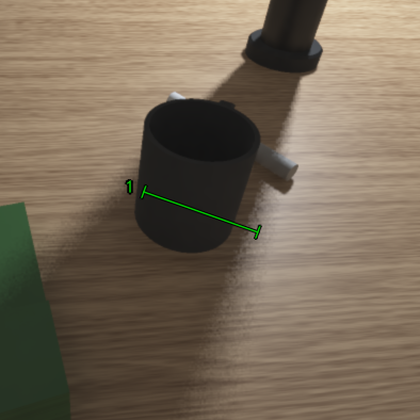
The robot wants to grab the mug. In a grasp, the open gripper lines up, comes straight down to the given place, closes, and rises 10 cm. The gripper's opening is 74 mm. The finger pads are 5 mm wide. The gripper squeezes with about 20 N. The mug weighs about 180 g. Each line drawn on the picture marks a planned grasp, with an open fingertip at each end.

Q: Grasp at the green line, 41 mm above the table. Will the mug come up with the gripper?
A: No
